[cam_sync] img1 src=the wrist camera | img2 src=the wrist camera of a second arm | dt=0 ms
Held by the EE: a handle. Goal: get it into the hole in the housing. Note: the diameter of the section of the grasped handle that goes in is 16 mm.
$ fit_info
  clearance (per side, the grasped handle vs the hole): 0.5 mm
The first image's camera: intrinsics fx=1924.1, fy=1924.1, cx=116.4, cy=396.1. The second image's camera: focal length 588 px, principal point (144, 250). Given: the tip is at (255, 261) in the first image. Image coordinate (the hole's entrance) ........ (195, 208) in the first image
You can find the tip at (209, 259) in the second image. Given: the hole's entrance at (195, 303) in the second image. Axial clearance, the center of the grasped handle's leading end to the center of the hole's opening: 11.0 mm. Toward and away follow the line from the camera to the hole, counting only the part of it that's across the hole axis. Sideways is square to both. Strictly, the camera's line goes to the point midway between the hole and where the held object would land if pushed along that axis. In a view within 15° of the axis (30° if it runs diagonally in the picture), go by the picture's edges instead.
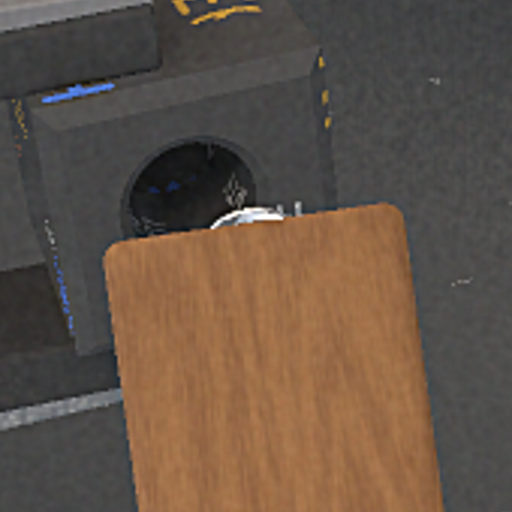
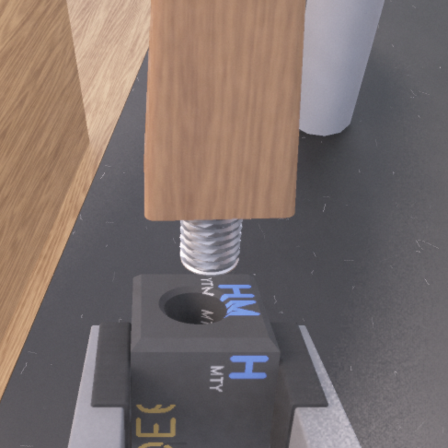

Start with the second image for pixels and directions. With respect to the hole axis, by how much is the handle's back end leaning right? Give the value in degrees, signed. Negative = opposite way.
0
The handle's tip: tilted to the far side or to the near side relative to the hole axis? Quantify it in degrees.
11° to the far side
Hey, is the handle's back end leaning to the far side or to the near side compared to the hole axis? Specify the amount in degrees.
11° to the near side
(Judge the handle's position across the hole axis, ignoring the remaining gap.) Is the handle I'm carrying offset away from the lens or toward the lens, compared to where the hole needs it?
It's offset away from the lens.
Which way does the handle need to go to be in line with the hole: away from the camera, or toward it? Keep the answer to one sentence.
It needs to go toward the camera.
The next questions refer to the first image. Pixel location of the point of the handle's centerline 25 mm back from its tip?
(269, 358)
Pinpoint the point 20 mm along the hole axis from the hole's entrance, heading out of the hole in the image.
(231, 276)
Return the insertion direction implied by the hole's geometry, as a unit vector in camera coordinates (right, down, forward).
[-0.18, -0.50, 0.85]
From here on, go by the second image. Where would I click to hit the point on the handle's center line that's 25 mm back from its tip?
(213, 177)
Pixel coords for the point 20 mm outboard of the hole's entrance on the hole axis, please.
(198, 236)
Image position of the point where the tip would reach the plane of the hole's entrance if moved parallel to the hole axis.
(207, 294)
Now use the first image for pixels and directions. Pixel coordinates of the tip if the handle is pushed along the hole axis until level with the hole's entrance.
(235, 224)
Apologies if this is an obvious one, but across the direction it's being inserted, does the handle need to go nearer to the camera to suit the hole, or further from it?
nearer
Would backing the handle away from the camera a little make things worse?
Yes
